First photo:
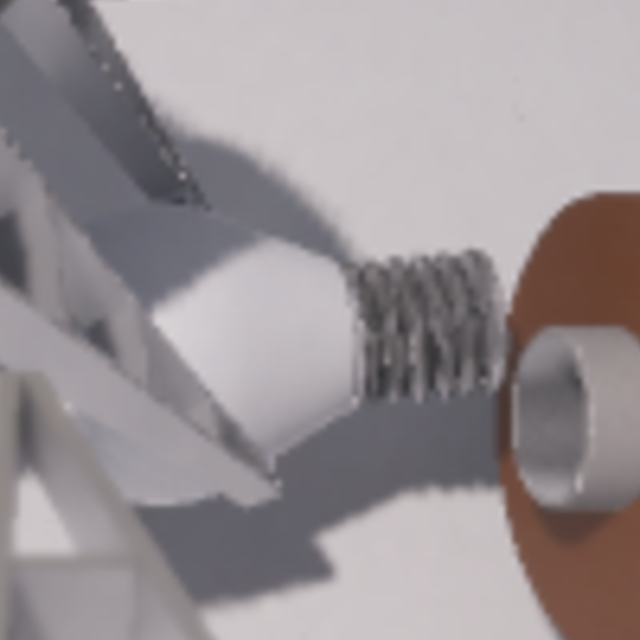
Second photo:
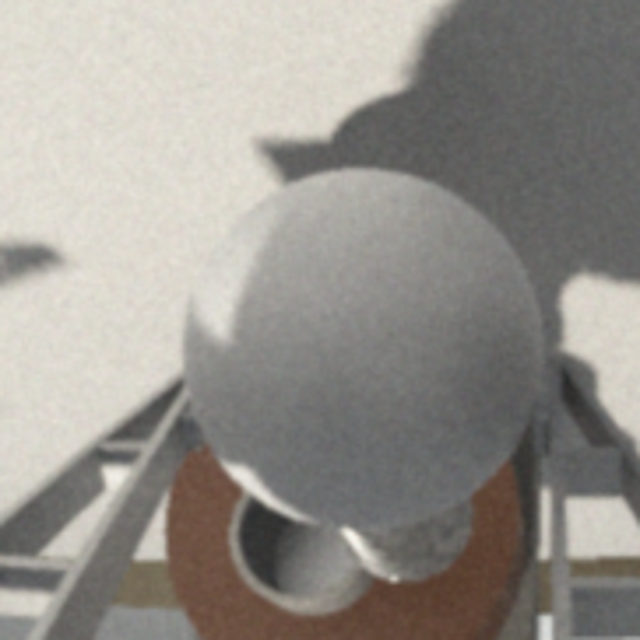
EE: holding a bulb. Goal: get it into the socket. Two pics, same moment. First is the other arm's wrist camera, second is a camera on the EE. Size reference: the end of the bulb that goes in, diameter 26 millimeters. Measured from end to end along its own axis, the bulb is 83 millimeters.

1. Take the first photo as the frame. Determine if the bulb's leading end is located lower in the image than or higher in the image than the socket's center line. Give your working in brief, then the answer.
Leading end at (488, 320), socket at (549, 418)
Gap along the axis ≈ 3.9 mm
Pushed straight in, it lands at (508, 320)
Its miss has a component of 98.0 px up in the image
Scale that way ≈ 5.91 px/mm
Offset = 98.0 / 5.91 = 16.6 mm
So: Higher

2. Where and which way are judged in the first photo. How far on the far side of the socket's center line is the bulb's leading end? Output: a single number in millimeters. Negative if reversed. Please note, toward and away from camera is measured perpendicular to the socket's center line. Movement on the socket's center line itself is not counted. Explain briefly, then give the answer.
The first photo: leading end at (488, 320), socket at (549, 418)
The second photo: leading end at (407, 522), socket at (300, 531)
Let g be the gap along the axis, d the offset away from the first photo's camera, and s the offset downward in the first photo
s ≈ -16.6 mm
In the first photo it looks 10.0 mm out along the axis: 0.9 g + 0.44 d + 0.01 s = 10.0
In the second photo it looks -15.3 mm across the axis (down is positive): -1.0 d = -15.3
Solving: g = 3.8 mm, d = 15.3 mm
So: 15.3

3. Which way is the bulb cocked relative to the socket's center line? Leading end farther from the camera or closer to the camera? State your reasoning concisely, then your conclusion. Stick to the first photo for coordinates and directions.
If it were straight, the bulb would be seen about 66° from end-on
It's seen about 75° from end-on
Its tail end leans 75 - 66 = 9° farther from the camera, so its leading end points closer to the camera
So: Closer

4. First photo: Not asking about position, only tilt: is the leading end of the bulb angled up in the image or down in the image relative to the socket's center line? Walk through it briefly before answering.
Leading end at (488, 320)
50 mm back along its center line: (201, 349)
If it were straight, that would be at (209, 320)
The difference has a component of 28.6 px down in the image
At about 5.91 px/mm, that's 28.6 / 5.91 = 4.8 mm
Its tail end leans asin(4.8 / 50) = 6° that way, so its leading end points up in the image
So: Up
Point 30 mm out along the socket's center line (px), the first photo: (378, 420)
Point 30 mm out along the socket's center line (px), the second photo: (254, 488)
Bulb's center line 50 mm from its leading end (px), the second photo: (369, 378)
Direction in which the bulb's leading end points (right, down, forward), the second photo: [0.00, 0.57, 0.82]
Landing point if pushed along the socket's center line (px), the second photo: (410, 527)

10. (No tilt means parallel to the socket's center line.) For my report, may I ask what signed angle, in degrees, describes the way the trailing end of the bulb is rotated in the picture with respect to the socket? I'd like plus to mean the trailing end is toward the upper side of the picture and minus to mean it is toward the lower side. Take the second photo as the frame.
+11°

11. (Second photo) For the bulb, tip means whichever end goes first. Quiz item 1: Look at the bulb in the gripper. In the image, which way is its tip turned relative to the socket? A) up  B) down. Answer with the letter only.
B

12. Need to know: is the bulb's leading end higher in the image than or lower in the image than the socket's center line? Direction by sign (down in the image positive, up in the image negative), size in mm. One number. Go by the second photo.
-1.0
